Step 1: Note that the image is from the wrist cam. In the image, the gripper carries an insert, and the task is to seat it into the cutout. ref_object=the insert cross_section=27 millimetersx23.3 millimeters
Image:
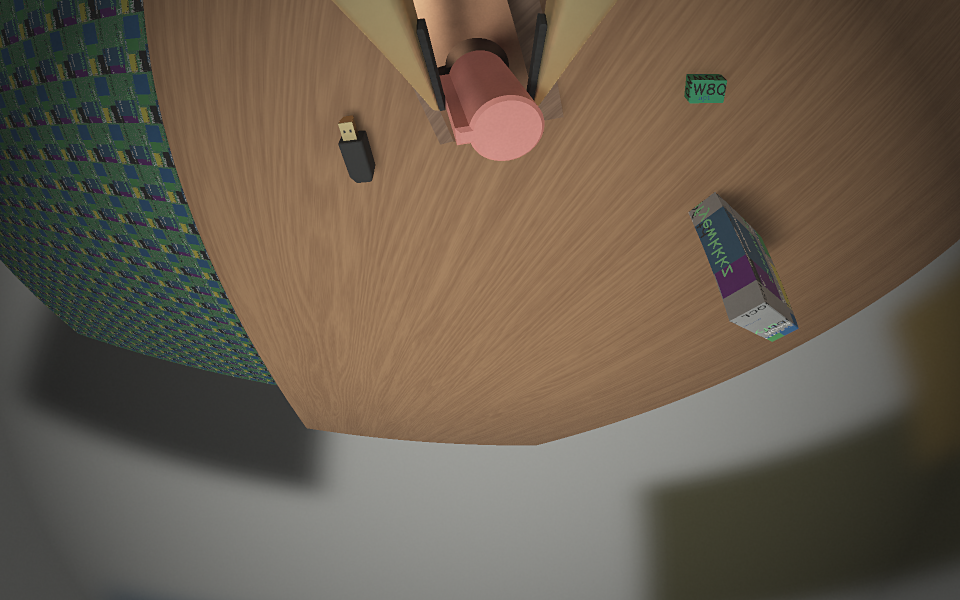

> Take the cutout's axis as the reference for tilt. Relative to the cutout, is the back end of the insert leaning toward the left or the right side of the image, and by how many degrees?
Toward the right side, 11 degrees
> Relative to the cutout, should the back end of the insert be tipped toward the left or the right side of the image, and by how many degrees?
Toward the left side, 11 degrees
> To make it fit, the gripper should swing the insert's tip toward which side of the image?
Right
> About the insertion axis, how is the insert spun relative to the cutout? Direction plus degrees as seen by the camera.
CW 14°
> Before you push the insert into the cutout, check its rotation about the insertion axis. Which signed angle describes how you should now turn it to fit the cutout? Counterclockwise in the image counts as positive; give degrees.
+14°
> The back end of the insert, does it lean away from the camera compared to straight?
No
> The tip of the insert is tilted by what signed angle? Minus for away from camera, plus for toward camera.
-4°
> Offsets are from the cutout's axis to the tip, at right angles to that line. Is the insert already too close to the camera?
No
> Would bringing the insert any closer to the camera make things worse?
No
